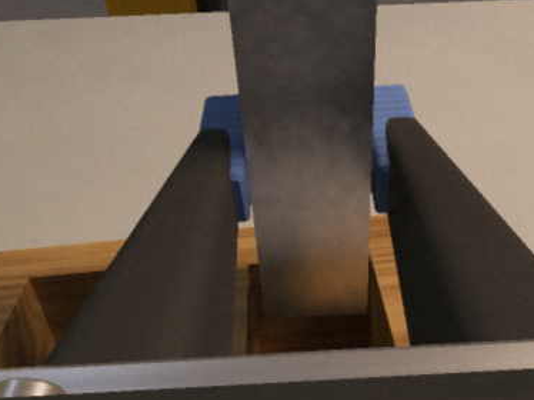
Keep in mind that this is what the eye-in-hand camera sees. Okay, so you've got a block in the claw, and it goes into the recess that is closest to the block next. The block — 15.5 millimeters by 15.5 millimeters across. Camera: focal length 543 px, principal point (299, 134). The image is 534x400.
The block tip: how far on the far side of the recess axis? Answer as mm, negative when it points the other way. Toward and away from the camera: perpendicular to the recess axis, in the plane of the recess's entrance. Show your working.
Tip at (313, 280), recess at (314, 303)
Gap along the axis ≈ 3.1 mm
Pushed straight in, it lands at (314, 293)
Its miss has a component of 10.1 px to the far side
Scale that way ≈ 4.51 px/mm
Offset = 10.1 / 4.51 = 2.2 mm
Answer: 2.2
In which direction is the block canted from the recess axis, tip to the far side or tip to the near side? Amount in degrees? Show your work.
If it were straight, the block would be seen about 46° from end-on
It's seen about 43° from end-on
Its back end leans 46 - 43 = 3° to the near side, so its tip points to the far side
Answer: Far side, 3°
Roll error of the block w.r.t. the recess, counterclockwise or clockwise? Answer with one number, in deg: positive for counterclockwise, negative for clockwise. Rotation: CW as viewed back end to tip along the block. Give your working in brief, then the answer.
Across its tip, its midline runs from (270, 282) to (357, 278)
Matched to the recess, that would run from (270, 283) to (356, 276)
So it's rolled about 3° clockwise
Answer: -3
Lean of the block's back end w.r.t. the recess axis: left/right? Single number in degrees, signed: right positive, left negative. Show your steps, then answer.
Tip at (313, 280)
30 mm back along its center line: (307, 123)
If it were straight, that would be at (302, 117)
The difference has a component of 3.8 px right
At about 7.32 px/mm, that's 3.8 / 7.32 = 0.5 mm
Its back end leans asin(0.5 / 30) = 1° that way, so its tip points left
Answer: 1
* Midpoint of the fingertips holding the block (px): (306, 111)
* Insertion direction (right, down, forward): [0.06, 0.88, 0.48]
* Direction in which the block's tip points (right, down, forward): [0.04, 0.85, 0.53]
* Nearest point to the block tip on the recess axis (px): (313, 290)
